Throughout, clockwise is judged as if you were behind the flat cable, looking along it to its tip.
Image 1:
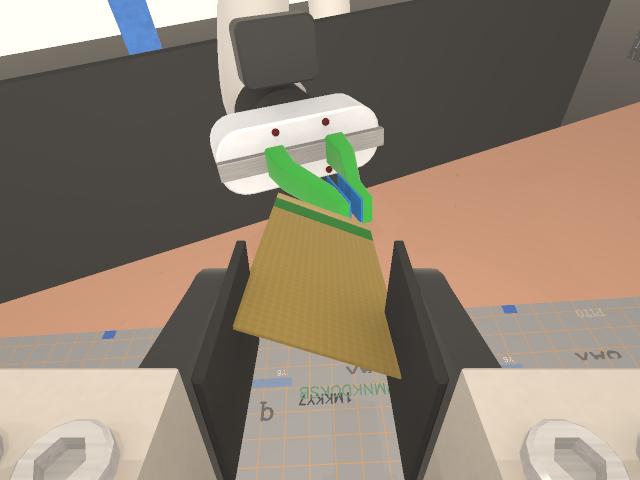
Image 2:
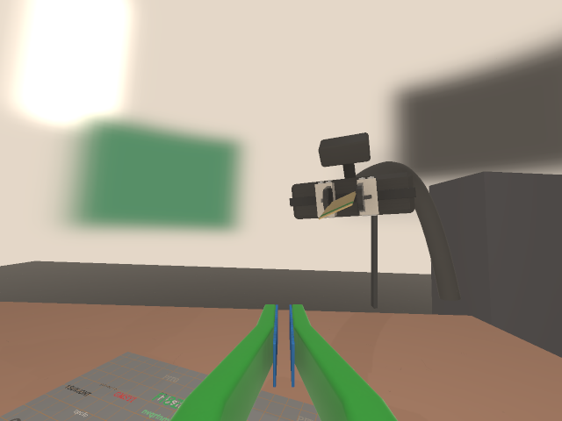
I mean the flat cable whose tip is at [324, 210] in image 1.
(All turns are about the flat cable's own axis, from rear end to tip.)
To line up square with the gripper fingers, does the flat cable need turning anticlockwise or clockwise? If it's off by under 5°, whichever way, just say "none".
anticlockwise
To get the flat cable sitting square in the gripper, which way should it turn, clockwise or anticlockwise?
anticlockwise
